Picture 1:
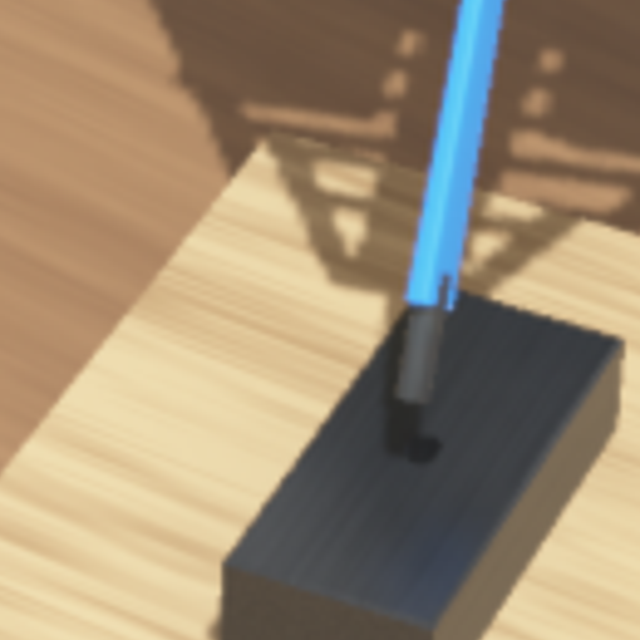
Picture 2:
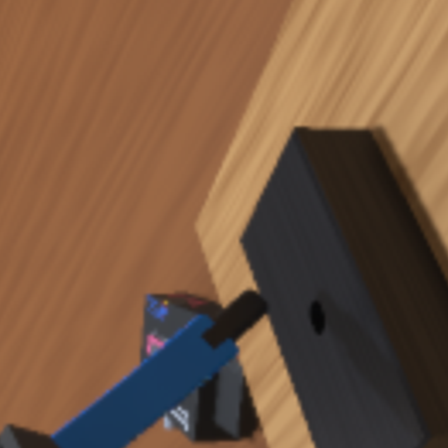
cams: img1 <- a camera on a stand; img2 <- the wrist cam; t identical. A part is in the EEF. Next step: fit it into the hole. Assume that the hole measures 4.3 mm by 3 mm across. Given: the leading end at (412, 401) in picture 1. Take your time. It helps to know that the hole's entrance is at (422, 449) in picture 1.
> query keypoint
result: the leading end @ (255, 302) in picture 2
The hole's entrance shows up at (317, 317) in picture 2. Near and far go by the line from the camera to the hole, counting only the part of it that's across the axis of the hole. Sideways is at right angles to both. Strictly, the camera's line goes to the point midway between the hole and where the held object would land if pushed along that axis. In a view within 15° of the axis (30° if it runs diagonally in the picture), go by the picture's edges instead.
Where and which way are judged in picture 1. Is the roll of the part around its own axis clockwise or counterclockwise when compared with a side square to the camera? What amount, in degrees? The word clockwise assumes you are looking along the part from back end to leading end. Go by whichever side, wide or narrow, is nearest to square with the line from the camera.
Can't tell exactly from this view: somewhere between 59° clockwise and 16° clockwise. I'd look again from closer, or from another side.
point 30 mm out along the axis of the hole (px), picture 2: (62, 323)
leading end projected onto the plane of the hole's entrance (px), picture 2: (312, 300)
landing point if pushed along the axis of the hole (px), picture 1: (409, 463)
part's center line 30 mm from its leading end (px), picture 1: (471, 65)

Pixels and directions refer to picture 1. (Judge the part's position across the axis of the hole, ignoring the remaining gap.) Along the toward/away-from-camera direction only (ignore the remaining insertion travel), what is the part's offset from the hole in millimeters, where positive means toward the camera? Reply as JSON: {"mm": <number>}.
{"mm": 2.0}

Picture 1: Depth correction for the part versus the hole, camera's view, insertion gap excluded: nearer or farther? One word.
farther

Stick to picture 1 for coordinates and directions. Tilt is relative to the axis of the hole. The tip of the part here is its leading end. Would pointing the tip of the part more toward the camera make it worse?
Yes

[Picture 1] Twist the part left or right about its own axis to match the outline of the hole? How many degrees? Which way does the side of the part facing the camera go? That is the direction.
Unclear from this view: somewhere between 9° left and 28° right. I'd look again from closer, or from another side.
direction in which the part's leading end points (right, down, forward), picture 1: [-0.17, 0.98, 0.02]

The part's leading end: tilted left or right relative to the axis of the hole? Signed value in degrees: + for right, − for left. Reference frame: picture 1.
-7

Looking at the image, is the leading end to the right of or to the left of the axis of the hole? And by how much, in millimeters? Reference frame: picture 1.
left, 1.1 mm

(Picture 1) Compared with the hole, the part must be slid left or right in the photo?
Right

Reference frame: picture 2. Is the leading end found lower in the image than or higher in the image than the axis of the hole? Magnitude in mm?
higher, 2.0 mm

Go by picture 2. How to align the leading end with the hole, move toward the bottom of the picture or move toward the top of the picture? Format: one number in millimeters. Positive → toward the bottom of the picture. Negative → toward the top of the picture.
2.0
